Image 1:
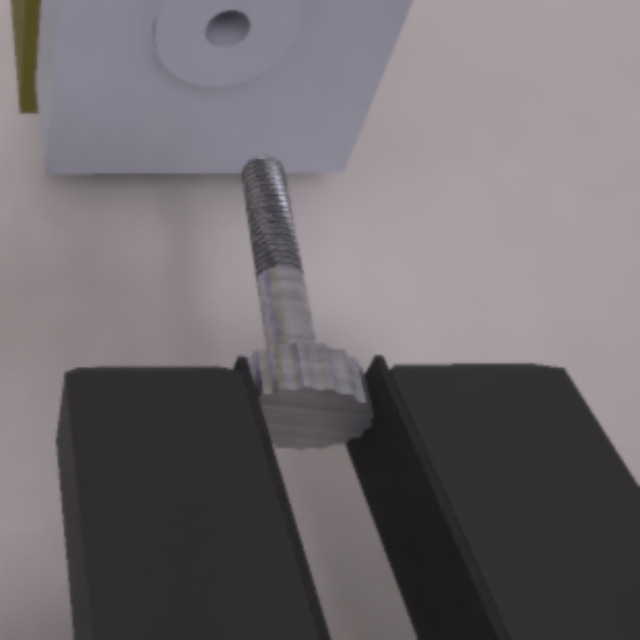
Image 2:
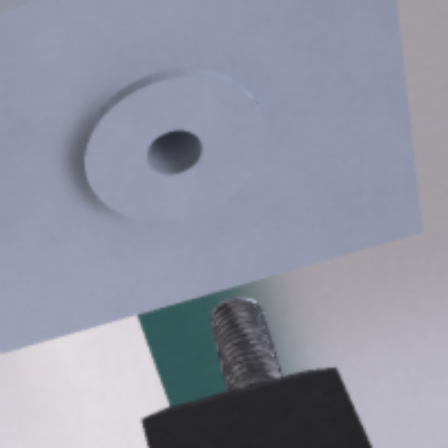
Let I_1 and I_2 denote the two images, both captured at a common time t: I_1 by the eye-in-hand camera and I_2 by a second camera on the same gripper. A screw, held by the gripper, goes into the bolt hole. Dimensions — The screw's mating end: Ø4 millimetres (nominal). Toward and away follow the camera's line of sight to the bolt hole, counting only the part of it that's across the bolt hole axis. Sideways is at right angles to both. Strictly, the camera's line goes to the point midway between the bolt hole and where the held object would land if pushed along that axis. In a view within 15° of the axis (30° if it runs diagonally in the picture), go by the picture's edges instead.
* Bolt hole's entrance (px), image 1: [227, 29]
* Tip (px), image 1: [261, 169]
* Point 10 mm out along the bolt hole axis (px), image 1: [249, 80]
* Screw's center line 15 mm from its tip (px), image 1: [283, 299]
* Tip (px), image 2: [236, 315]
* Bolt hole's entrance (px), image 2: [174, 153]
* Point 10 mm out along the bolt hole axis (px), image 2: [199, 220]
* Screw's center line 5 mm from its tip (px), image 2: [248, 358]
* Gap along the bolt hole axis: 0.0242 m
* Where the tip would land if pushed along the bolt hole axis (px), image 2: [168, 132]
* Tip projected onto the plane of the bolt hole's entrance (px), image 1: [206, 29]

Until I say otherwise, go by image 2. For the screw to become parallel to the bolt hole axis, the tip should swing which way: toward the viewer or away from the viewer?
Toward

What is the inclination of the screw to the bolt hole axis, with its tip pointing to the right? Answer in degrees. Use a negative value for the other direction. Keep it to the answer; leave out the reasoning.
+4

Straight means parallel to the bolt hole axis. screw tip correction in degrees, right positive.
-4

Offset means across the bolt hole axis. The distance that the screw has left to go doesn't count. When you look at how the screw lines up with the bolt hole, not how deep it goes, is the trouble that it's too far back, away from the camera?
No
